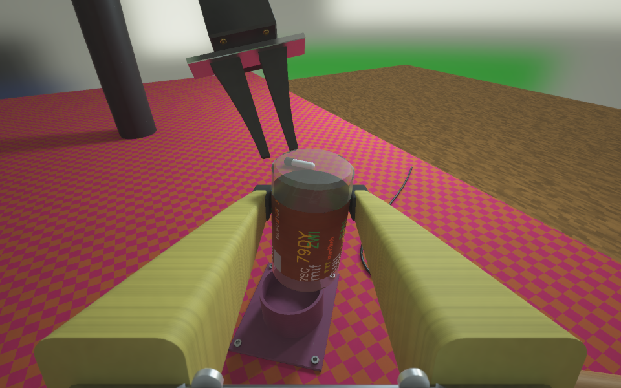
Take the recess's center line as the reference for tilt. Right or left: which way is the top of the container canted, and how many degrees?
Right, 5 degrees

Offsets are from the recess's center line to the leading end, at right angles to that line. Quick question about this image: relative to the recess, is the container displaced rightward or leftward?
It's displaced rightward.

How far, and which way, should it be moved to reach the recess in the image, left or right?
10.2 mm left

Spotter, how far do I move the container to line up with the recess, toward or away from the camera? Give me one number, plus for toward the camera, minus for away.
-13.7 mm

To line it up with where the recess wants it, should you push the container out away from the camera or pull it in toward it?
Push out
